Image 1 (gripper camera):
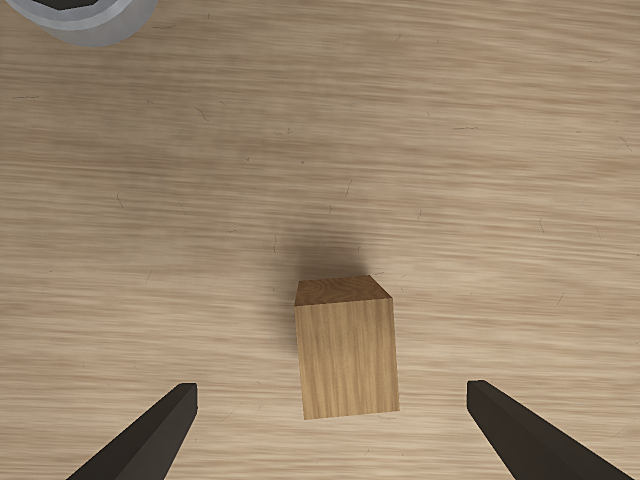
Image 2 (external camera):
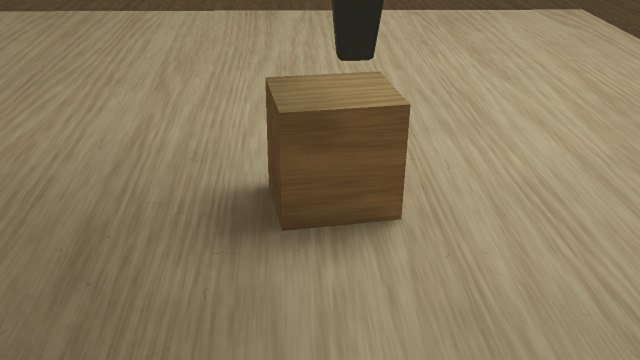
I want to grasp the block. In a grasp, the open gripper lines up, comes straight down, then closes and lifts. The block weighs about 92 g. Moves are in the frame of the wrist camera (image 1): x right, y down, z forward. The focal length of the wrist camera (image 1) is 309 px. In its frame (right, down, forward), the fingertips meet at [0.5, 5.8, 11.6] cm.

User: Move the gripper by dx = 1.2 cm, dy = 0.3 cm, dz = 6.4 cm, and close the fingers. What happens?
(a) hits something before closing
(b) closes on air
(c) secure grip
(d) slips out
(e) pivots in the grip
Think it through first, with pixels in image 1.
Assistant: Open fingertips: [261, 345] and [434, 344]
Their height above the table: 2.7 cm
Way in: clear.
The fingers overlap it by 3.1 cm from their tips.
Width at the pads: 4.8 cm
Once gripped, the pads press on it about 5° from head-on.
Weight: about 92 g
Center of mass: [342, 336], 0.6 cm horizontally from the middle of where it's gripped
The pads can hold that.
Answer: c
